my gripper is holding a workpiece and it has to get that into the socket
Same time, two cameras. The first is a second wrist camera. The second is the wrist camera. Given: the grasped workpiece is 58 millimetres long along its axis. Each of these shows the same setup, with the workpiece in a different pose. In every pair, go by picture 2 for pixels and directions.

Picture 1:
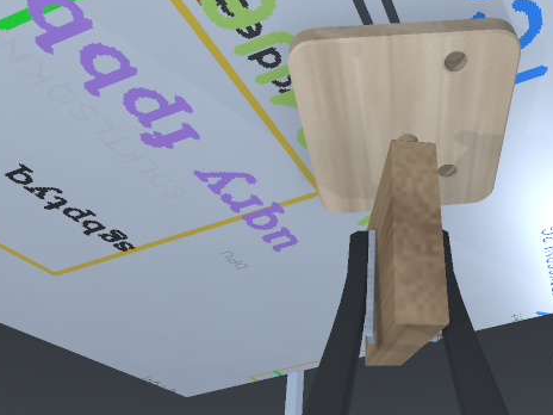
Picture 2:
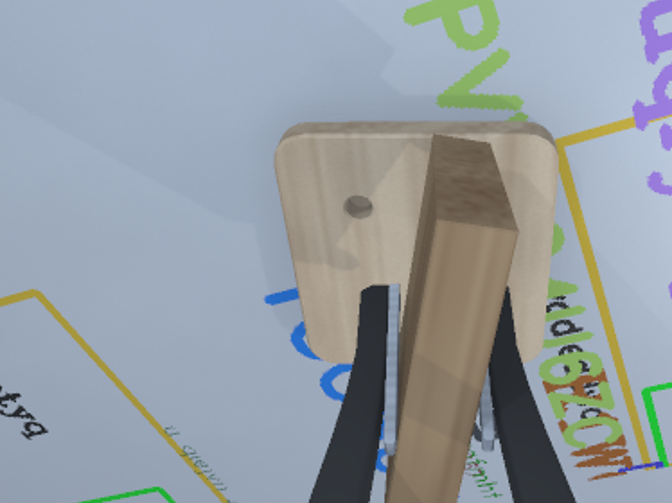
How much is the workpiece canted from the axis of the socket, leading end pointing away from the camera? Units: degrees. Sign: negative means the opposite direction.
13

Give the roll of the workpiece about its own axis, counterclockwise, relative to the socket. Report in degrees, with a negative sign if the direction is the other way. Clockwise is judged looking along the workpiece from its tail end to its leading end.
-11

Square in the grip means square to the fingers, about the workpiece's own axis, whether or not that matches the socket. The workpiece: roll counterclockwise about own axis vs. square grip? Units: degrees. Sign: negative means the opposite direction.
-11

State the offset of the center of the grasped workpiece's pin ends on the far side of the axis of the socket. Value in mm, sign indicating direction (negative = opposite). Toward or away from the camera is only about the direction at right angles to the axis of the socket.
-19

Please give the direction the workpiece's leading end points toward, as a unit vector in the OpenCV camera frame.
[-0.03, -0.40, 0.92]

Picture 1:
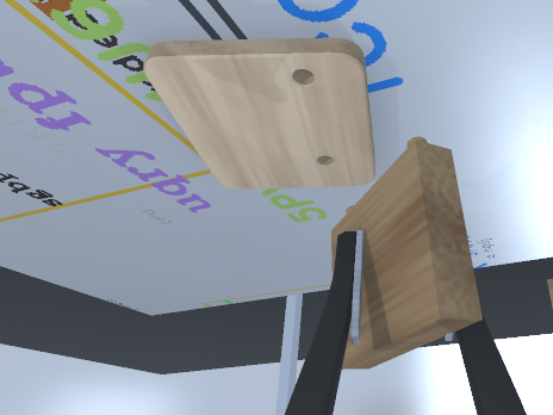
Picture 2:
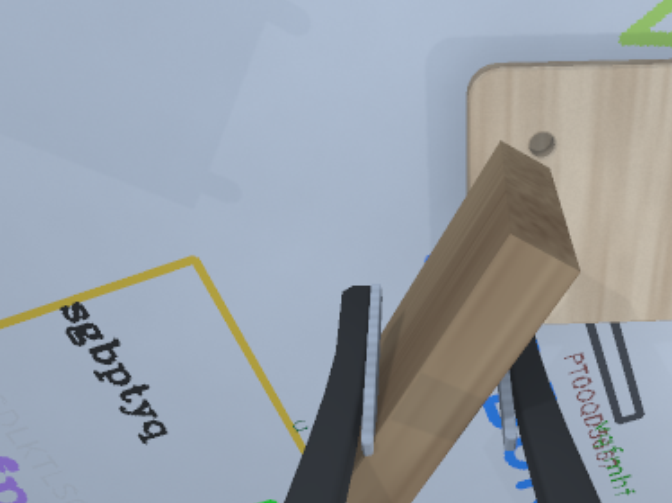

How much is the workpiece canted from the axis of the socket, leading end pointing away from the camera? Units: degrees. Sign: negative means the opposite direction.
2

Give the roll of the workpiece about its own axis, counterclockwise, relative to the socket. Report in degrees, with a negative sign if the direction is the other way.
-30

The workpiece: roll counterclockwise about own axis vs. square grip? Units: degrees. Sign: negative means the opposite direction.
-30

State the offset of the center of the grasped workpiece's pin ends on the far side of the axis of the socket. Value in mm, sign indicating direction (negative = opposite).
-9

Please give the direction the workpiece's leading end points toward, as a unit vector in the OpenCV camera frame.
[0.04, -0.42, 0.91]
